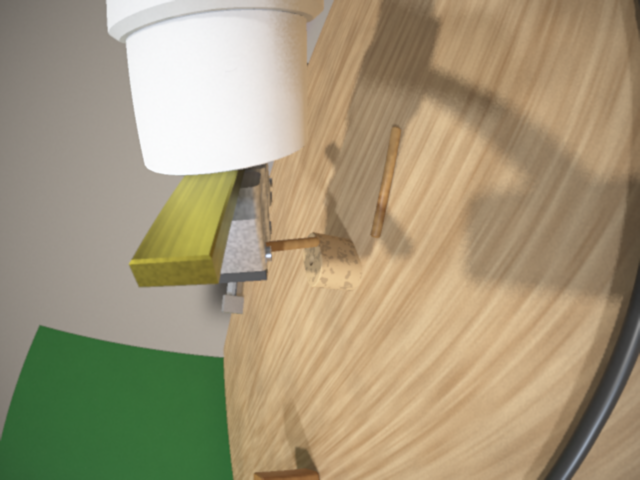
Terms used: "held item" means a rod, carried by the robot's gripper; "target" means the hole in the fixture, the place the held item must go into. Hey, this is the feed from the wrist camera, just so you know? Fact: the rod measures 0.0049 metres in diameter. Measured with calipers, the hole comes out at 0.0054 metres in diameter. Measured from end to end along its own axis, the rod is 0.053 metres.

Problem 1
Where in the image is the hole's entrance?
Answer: (311, 260)
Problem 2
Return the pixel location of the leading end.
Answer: (317, 241)
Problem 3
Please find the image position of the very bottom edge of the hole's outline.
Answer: (310, 265)
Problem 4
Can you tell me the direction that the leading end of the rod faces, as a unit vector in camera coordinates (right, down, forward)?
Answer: [0.79, -0.08, 0.61]
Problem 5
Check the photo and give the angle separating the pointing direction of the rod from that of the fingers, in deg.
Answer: 74°
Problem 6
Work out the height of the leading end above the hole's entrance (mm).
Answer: 1.7 mm
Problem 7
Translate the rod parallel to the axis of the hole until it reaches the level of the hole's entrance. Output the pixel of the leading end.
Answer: (320, 242)
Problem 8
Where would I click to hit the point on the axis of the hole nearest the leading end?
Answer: (308, 260)
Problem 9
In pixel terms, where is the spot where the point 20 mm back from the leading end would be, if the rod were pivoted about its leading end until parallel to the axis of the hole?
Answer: (276, 234)
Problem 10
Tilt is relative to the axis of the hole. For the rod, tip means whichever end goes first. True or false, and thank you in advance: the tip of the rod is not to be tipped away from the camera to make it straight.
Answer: True
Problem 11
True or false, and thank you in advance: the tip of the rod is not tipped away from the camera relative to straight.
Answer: False
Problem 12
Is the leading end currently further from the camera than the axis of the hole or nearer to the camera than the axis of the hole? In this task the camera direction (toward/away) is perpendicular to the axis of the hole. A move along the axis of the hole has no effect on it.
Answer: nearer
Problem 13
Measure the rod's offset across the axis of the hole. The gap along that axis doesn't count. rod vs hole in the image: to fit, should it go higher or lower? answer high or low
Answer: low
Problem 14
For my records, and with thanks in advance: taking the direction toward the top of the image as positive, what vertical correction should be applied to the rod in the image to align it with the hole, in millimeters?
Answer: -9.5 mm
